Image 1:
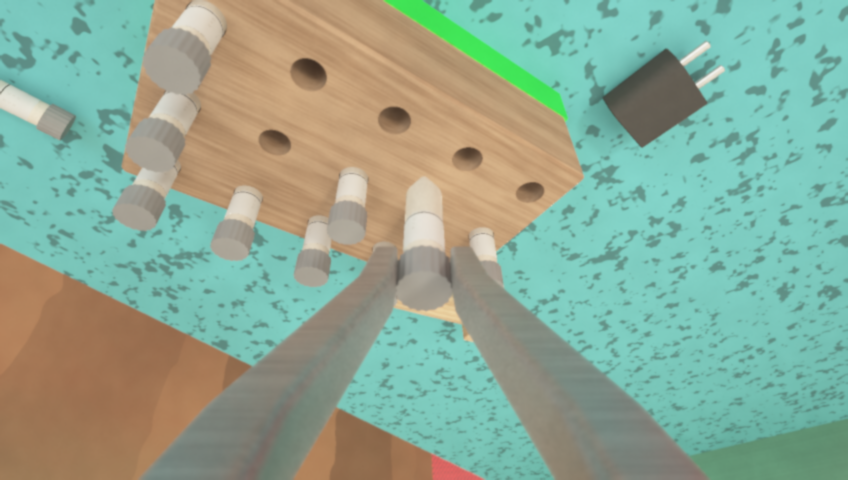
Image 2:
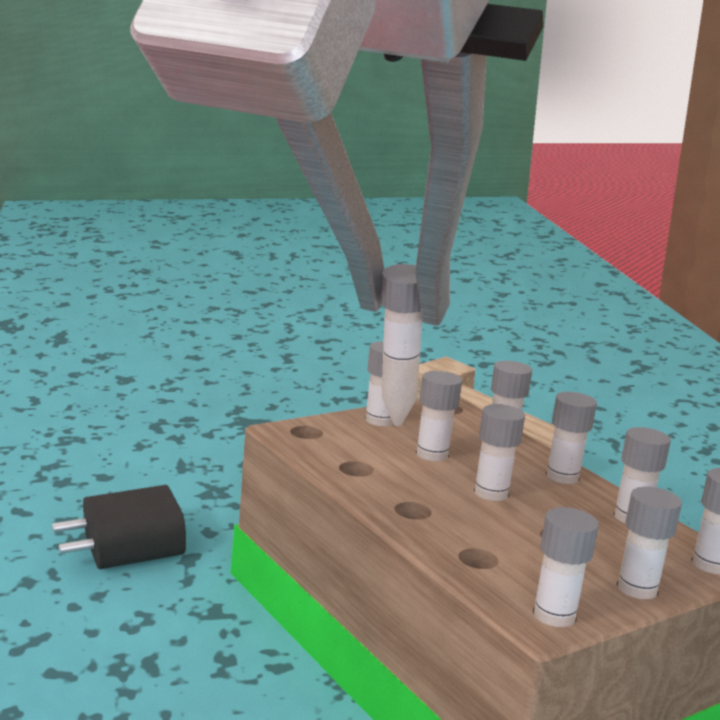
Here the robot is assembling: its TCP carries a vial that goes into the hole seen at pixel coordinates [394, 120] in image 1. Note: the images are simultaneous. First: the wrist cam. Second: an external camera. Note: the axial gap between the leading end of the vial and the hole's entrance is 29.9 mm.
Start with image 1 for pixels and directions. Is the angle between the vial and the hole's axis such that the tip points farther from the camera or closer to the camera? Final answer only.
Farther
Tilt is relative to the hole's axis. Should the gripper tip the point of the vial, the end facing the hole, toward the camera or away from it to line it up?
Toward the camera
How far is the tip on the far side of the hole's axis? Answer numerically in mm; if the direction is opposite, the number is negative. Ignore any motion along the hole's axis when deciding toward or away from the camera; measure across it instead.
6
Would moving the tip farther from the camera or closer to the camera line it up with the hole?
Closer
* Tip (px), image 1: (424, 180)
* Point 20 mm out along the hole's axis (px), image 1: (392, 150)
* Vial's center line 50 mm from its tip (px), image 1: (424, 265)
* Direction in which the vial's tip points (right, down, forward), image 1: [0.00, -0.62, 0.78]
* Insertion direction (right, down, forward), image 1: [-0.01, -0.76, 0.65]
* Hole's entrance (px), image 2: (413, 510)
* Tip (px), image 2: (397, 423)
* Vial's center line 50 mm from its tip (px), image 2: (404, 302)
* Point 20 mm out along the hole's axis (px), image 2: (419, 461)
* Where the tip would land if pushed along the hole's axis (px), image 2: (389, 495)
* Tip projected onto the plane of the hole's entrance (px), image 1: (423, 133)
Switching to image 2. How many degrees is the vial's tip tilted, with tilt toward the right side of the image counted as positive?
3°
